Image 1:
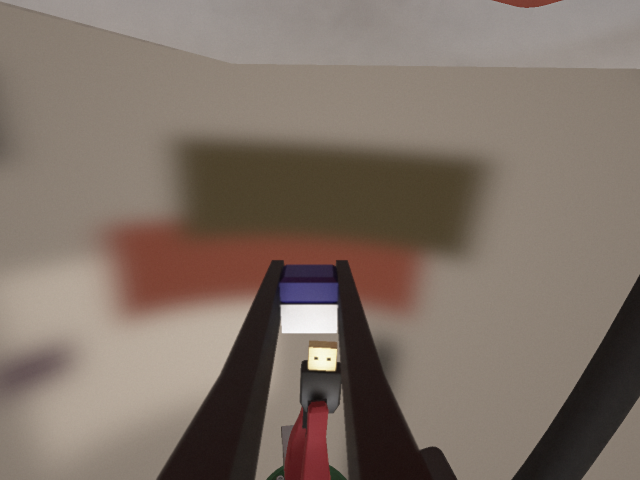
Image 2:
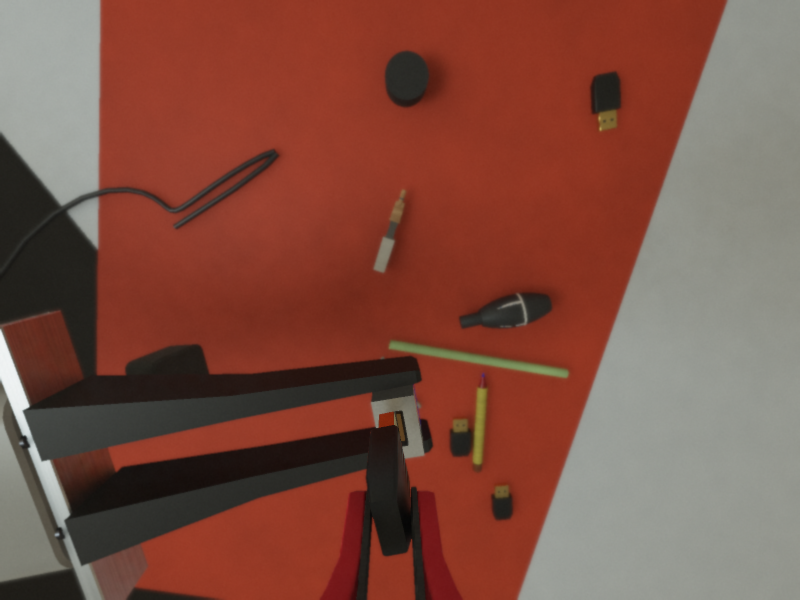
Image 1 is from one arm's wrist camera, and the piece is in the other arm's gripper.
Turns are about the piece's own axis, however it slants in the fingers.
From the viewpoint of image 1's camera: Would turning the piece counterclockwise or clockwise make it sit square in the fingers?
Counterclockwise

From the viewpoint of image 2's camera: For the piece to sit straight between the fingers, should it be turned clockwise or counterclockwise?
Clockwise

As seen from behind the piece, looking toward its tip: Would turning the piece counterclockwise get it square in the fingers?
No
